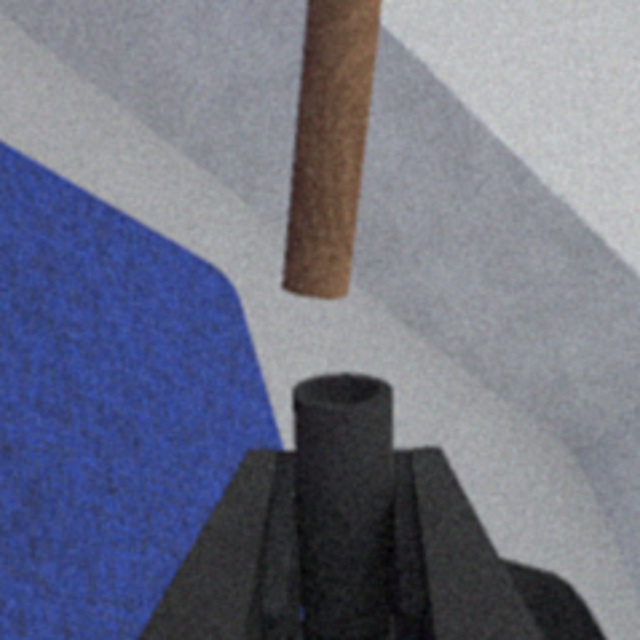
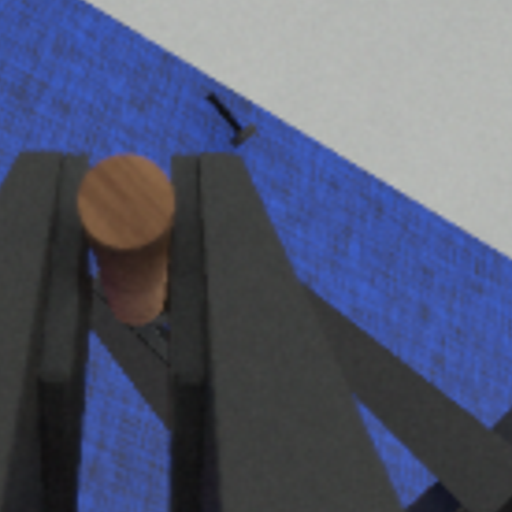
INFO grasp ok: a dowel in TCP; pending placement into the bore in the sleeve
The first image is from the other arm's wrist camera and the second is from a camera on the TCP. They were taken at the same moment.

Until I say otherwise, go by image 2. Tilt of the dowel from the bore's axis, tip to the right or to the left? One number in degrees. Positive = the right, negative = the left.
-4
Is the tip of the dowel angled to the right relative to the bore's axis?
no
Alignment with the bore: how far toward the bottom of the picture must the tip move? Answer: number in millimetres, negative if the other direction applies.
-1.7
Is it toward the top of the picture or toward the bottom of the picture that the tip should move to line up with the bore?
up
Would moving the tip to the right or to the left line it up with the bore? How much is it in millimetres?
right, 2.1 mm
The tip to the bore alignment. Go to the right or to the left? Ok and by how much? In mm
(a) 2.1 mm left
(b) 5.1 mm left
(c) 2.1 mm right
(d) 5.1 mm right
c
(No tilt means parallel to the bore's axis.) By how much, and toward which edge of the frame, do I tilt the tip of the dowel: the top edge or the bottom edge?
6° toward the top edge
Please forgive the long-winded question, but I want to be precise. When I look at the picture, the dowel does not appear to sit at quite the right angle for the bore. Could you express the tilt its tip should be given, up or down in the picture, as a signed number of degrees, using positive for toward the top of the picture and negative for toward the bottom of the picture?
+6°
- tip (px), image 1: [314, 290]
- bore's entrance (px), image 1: [342, 389]
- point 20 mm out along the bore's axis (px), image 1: [338, 202]
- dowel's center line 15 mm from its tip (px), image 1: [330, 141]
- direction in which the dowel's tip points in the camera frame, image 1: [-0.13, 0.92, 0.37]
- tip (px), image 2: [136, 297]
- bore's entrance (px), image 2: [158, 282]
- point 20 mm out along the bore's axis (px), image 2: [147, 284]
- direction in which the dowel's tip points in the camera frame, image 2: [-0.01, 0.18, 0.98]
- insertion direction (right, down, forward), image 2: [0.06, 0.07, 1.00]
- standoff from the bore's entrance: 10.9 mm
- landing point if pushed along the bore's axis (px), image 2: [142, 295]
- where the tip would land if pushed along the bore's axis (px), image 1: [317, 389]
